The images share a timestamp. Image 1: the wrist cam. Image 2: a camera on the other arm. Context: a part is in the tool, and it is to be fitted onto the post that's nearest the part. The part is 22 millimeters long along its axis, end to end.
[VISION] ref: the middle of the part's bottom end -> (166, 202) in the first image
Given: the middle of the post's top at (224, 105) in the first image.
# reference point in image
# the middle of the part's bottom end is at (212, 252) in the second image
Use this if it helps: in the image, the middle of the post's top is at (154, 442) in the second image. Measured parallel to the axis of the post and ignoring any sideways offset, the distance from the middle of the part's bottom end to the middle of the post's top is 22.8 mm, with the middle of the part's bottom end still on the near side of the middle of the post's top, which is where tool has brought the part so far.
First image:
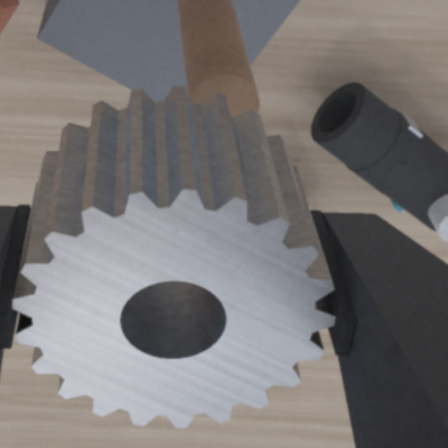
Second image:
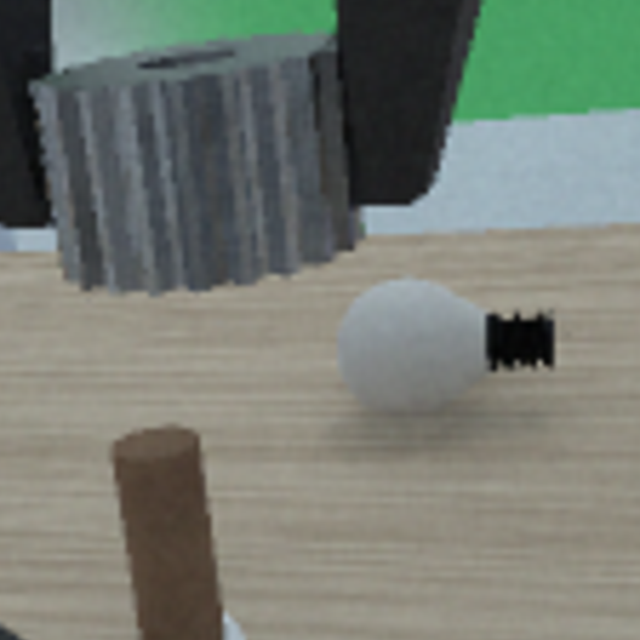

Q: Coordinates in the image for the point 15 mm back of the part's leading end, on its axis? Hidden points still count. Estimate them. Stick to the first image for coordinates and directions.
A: (170, 279)
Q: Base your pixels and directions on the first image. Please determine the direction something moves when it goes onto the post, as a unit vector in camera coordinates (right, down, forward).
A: [0.01, -0.51, 0.86]
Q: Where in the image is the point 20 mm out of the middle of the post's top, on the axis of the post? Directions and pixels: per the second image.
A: (131, 284)
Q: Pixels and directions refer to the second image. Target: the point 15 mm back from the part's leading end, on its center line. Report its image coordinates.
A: (196, 121)
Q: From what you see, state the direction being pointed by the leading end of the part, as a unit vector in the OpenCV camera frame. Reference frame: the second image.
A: [0.14, 0.91, 0.39]
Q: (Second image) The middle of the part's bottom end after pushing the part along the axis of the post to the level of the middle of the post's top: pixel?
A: (234, 436)
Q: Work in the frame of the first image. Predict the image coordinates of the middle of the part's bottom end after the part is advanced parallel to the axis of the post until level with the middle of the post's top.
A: (162, 116)
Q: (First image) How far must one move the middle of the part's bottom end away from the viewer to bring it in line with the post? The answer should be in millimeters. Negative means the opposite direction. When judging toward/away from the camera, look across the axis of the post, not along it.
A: -1
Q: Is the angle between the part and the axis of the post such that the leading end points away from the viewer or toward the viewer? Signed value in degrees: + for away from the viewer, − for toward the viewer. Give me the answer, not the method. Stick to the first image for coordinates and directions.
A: 0
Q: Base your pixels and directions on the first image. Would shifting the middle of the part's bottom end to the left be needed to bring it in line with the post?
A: no
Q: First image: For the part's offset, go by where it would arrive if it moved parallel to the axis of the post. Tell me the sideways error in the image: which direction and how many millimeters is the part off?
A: Left, 10 mm
